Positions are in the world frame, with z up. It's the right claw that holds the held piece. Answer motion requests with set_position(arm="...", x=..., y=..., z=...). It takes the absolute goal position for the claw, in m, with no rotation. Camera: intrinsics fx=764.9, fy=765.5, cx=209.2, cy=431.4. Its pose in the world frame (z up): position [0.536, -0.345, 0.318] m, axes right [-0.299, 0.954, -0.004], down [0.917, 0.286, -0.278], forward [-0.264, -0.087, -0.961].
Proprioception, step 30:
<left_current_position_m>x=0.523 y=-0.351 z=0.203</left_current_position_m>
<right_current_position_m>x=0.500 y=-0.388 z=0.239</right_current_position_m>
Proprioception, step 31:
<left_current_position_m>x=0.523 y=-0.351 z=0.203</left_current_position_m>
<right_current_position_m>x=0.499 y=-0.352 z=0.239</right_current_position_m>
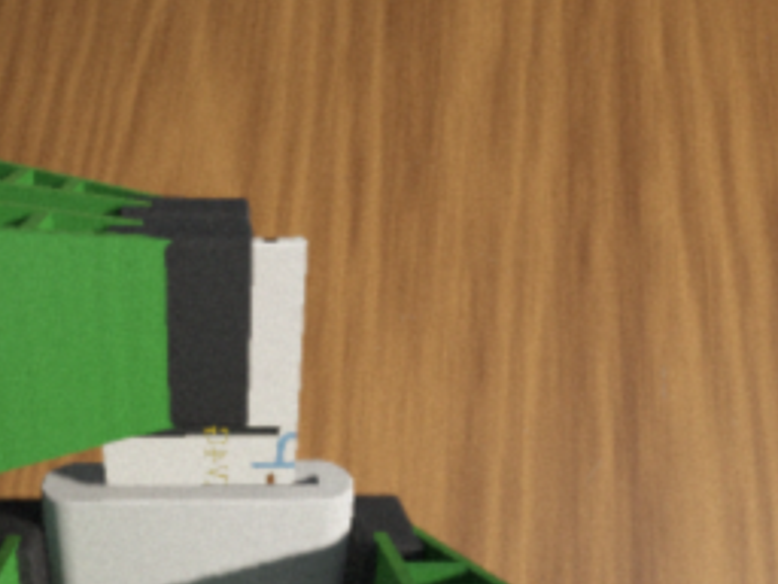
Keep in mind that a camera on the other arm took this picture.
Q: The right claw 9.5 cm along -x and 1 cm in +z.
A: set_position(arm="right", x=0.404, y=-0.352, z=0.249)
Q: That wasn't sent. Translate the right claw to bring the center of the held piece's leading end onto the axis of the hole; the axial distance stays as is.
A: set_position(arm="right", x=0.496, y=-0.349, z=0.237)
